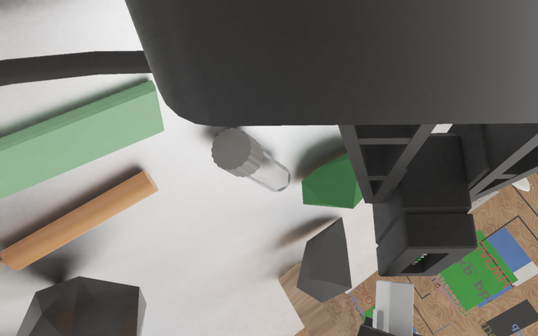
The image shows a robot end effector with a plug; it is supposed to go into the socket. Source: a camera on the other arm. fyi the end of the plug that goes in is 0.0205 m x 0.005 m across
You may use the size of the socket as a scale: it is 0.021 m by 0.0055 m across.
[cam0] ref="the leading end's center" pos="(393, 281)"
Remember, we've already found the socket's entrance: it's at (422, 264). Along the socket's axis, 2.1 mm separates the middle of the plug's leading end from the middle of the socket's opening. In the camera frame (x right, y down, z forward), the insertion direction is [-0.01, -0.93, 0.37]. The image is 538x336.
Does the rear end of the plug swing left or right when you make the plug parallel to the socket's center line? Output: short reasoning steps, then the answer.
Leading end at (393, 281)
10 mm back along its center line: (392, 326)
If it were straight, that would be at (398, 326)
The difference has a component of 6.1 px left
At about 4.57 px/mm, that's 6.1 / 4.57 = 1.3 mm
Its rear end leans asin(1.3 / 10) = 7° that way, so its leading end points right
Answer: right
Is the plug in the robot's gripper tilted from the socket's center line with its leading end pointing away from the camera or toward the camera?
toward
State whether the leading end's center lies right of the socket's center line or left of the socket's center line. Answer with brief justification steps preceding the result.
Leading end at (393, 281), socket at (422, 264)
Gap along the axis ≈ 2.1 mm
Pushed straight in, it lands at (392, 272)
Its miss has a component of 30.7 px left
Scale that way ≈ 4.62 px/mm
Offset = 30.7 / 4.62 = 6.6 mm
Answer: left
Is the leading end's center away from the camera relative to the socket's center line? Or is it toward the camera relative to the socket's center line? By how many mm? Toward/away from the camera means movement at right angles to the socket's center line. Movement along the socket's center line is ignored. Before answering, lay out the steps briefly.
Leading end at (393, 281), socket at (422, 264)
Gap along the axis ≈ 2.1 mm
Pushed straight in, it lands at (392, 272)
Its miss has a component of 6.2 px away from the camera
Scale that way ≈ 0.84 px/mm
Offset = 6.2 / 0.84 = 7.4 mm
Answer: away, 7.4 mm
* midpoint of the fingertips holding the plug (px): (396, 331)
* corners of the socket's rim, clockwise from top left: (399, 273), (422, 253), (450, 253), (423, 273)
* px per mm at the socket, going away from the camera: 0.9
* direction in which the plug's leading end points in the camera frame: [0.08, -0.98, 0.19]
